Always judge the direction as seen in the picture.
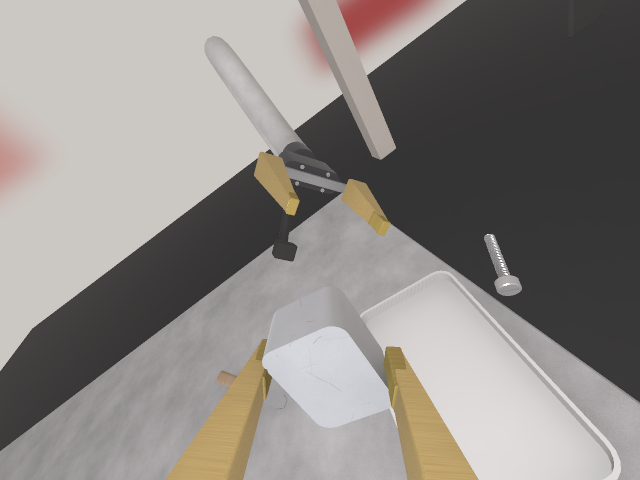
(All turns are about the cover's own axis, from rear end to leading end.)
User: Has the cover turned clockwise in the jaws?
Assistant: No
